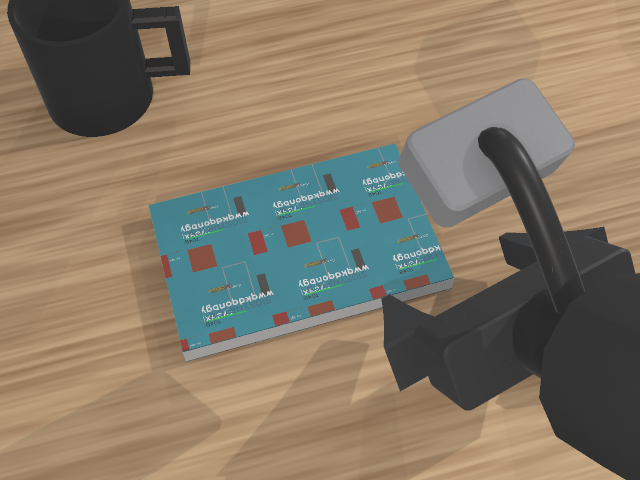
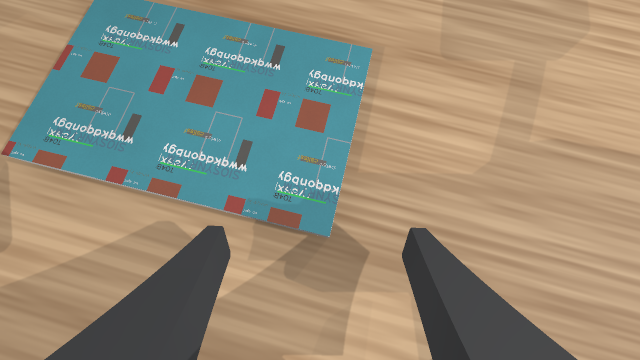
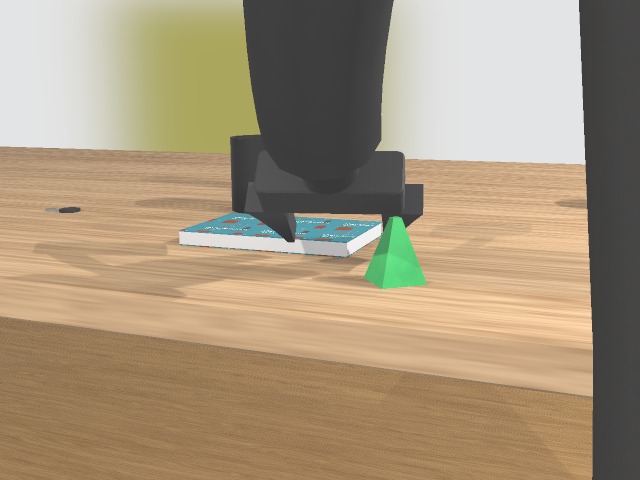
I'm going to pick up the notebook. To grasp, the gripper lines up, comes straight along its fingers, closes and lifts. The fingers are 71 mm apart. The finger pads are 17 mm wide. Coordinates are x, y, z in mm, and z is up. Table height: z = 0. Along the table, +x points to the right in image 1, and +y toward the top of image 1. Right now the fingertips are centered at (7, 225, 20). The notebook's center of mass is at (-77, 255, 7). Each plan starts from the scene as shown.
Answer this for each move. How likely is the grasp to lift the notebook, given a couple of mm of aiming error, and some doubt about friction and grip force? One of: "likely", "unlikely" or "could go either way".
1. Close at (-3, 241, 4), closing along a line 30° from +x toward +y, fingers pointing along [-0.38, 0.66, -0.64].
unlikely
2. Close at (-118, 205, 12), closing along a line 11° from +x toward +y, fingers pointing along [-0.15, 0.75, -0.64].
unlikely
